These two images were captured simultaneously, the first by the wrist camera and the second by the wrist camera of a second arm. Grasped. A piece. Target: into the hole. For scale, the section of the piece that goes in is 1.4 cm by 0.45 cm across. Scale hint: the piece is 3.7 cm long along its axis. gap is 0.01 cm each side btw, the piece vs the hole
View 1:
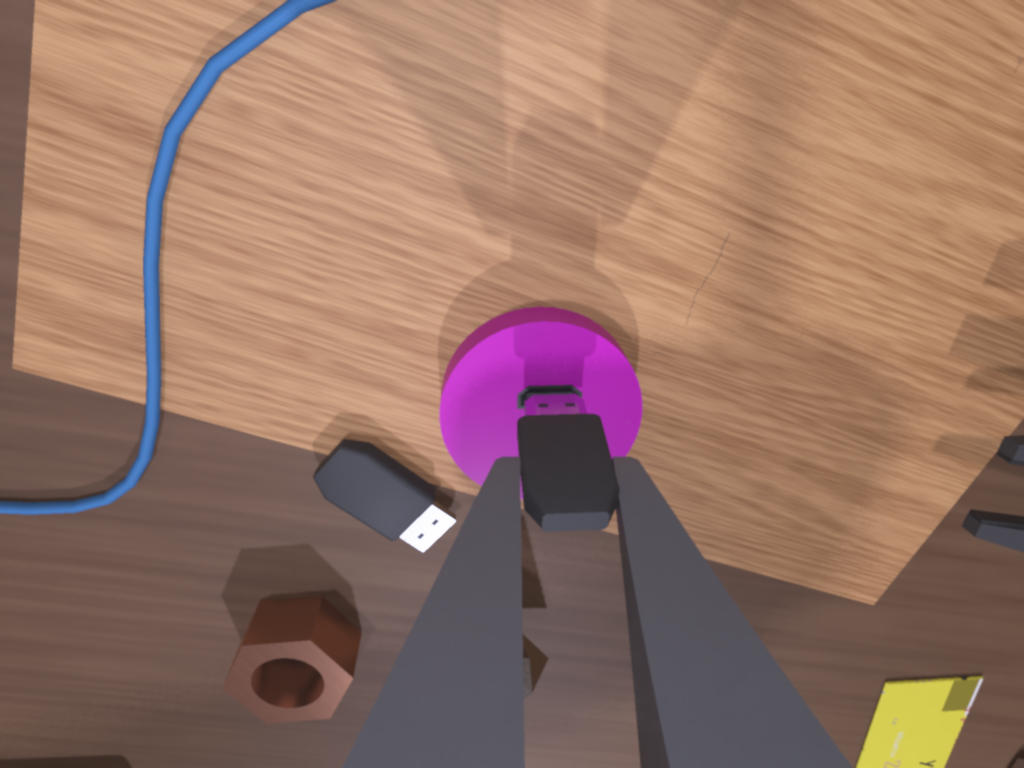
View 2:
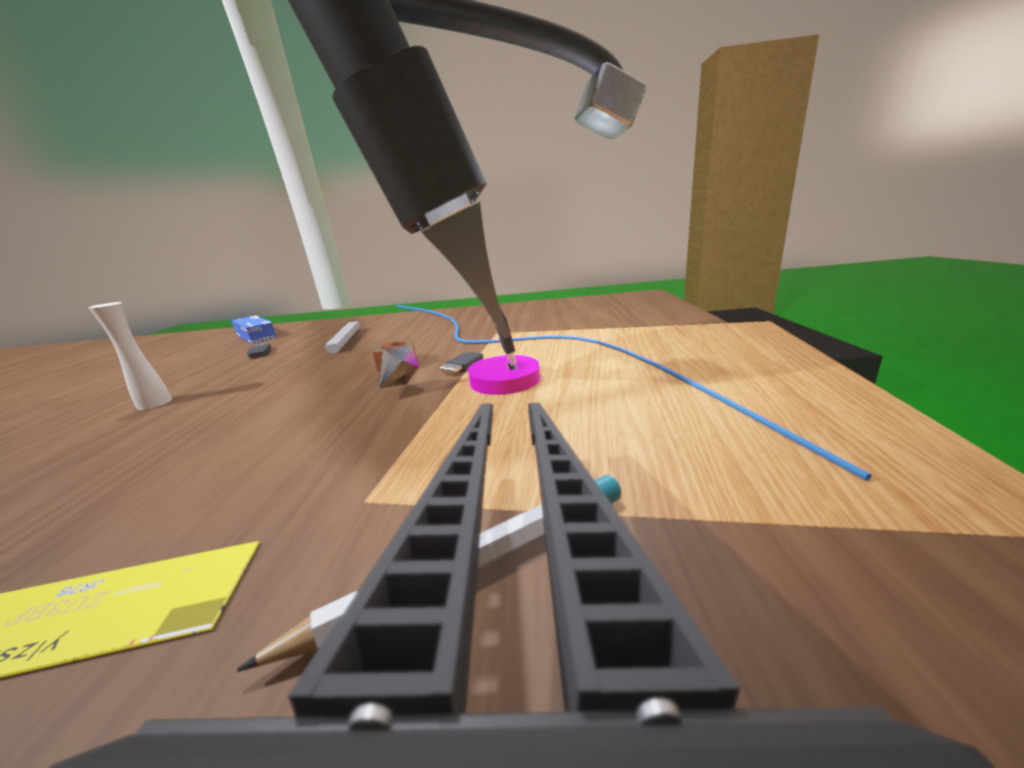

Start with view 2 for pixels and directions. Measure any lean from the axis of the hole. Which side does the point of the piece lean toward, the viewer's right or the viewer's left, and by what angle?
The viewer's right, 10°
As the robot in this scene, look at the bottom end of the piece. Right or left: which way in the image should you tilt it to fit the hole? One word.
left
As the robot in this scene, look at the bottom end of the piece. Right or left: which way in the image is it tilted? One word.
right
